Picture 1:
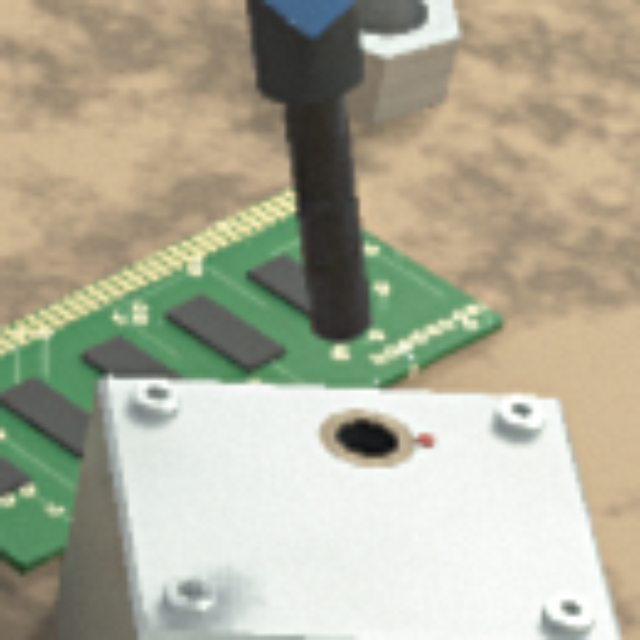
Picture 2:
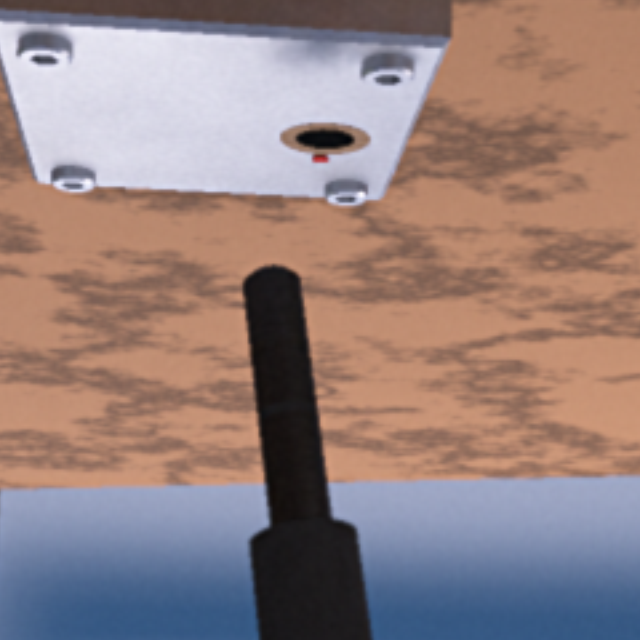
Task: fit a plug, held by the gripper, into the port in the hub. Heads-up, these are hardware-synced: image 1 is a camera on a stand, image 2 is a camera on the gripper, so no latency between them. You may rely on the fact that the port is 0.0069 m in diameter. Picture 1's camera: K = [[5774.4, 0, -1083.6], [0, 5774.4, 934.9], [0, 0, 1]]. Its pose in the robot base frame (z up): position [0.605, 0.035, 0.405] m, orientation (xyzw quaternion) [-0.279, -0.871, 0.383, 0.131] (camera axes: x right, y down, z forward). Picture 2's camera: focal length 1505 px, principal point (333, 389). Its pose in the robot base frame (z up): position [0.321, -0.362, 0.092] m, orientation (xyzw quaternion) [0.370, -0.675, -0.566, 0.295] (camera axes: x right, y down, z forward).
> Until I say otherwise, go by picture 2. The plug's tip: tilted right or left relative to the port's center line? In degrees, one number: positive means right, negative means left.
-8
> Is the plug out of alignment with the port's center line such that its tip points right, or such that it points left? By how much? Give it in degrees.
Left, 8°
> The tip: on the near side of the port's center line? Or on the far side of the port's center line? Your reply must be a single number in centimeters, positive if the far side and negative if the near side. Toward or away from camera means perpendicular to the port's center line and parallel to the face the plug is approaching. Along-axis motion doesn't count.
-0.70
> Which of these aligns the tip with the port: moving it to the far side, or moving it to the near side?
Far side
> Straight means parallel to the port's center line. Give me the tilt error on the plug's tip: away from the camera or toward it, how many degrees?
Away from the camera, 15°
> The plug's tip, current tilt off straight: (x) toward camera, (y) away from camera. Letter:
y
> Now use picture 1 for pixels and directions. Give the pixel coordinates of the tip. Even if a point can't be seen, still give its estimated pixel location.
(343, 332)
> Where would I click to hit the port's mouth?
(367, 438)
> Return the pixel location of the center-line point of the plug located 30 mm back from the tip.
(311, 78)
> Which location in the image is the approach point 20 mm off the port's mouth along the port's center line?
(402, 286)
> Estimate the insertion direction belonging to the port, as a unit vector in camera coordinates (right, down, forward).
[-0.02, 0.74, 0.67]
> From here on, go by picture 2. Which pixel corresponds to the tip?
(270, 275)
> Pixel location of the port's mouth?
(325, 138)
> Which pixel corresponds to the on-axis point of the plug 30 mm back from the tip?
(303, 537)
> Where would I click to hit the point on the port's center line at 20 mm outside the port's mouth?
(321, 309)
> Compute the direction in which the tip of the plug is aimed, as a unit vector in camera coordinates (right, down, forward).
[-0.12, -0.90, 0.43]
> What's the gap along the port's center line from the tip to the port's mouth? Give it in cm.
1.81 cm
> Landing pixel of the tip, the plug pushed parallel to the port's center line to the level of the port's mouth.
(275, 115)
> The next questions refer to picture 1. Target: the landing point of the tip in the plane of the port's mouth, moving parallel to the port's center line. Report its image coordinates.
(312, 470)
